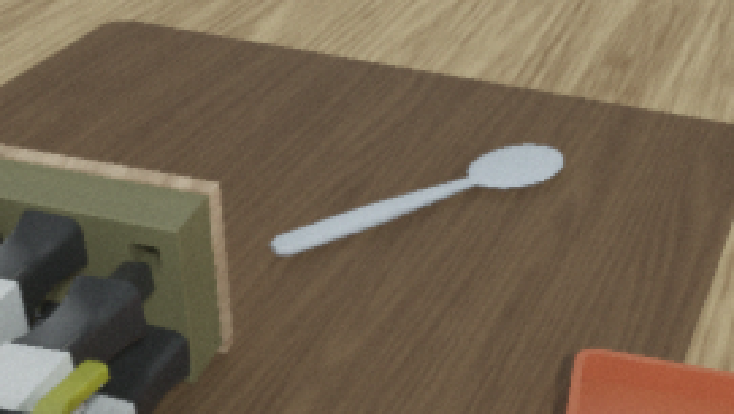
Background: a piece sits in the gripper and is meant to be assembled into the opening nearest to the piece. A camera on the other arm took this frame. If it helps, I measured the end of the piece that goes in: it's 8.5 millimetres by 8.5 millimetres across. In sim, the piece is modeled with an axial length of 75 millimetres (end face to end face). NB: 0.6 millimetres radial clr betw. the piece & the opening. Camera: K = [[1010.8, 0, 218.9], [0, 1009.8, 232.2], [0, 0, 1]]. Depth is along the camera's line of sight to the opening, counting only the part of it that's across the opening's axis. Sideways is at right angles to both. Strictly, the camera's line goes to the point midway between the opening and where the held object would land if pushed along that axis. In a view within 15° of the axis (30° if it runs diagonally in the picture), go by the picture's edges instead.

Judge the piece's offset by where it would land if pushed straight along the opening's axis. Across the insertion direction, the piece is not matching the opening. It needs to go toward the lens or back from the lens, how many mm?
Toward the lens, 3.0 mm.
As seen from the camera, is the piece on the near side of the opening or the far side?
far
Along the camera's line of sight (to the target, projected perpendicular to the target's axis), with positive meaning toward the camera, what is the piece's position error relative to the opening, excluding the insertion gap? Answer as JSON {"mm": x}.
{"mm": -3.0}
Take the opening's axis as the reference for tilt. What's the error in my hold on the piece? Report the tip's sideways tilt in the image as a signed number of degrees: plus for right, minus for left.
2°
